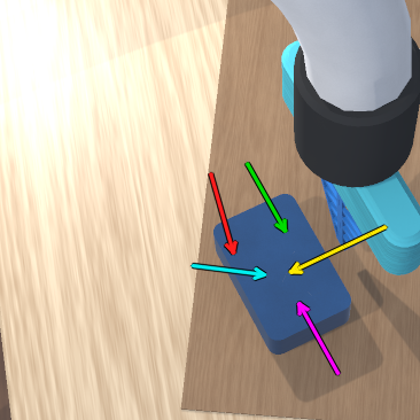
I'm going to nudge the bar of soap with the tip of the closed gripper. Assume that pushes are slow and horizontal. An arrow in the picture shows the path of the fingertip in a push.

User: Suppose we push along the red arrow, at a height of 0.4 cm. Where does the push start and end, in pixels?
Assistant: From (210, 174) to (233, 252)

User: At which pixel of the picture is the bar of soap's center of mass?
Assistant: (281, 273)

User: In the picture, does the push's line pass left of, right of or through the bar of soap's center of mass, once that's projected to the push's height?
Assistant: Left of it

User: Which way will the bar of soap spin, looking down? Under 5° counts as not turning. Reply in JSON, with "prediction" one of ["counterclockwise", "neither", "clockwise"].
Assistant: {"prediction": "counterclockwise"}
